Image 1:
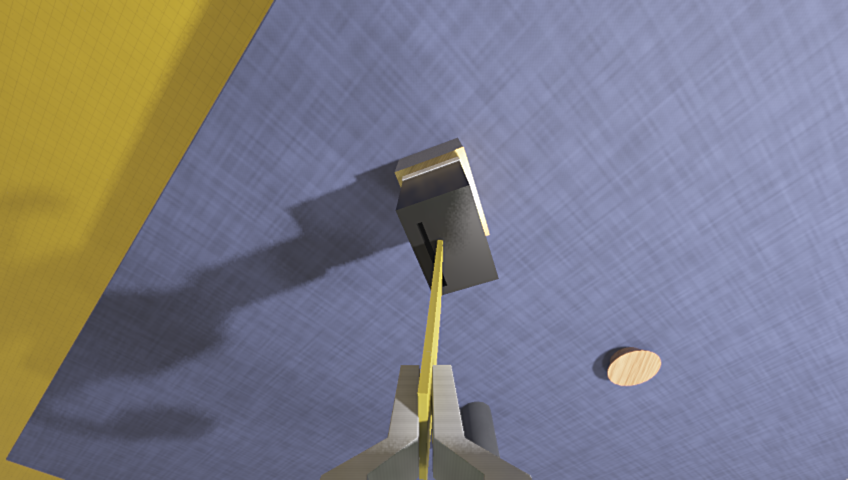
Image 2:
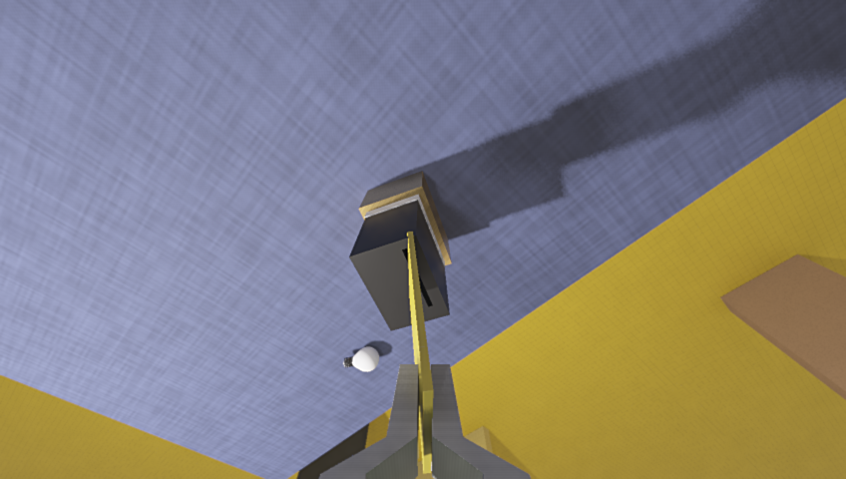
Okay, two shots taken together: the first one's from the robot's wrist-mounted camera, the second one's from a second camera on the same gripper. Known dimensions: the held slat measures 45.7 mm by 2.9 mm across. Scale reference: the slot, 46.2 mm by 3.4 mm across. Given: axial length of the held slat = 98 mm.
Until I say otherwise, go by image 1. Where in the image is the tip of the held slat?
(439, 273)

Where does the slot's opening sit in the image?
(432, 256)

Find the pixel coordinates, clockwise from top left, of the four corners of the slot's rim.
(416, 223), (421, 221), (447, 285), (442, 287)

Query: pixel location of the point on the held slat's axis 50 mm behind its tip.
(433, 332)

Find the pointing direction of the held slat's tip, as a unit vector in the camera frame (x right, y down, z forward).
[0.09, -0.45, 0.89]

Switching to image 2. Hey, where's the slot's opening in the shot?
(418, 279)

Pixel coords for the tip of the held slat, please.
(411, 265)

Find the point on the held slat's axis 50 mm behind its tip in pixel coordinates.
(417, 326)

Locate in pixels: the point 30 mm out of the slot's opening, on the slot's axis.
(417, 312)

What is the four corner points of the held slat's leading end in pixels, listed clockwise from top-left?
(407, 231), (412, 231), (414, 295), (409, 295)

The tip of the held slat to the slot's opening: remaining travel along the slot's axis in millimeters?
1.7 mm

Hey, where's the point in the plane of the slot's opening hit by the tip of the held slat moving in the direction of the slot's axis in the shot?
(411, 263)

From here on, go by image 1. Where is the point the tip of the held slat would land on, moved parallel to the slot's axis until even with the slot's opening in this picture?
(439, 272)

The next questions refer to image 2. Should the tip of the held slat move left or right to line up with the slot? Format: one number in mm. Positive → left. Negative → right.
-4.8

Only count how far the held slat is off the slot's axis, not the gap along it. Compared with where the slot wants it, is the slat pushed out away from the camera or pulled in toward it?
Pulled in

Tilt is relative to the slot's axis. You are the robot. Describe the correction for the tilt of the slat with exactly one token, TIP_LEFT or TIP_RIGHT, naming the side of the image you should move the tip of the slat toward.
TIP_RIGHT

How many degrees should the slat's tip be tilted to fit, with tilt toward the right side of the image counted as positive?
5°

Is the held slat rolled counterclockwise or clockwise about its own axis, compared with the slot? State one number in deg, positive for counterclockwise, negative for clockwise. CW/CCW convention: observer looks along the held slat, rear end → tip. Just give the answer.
-20
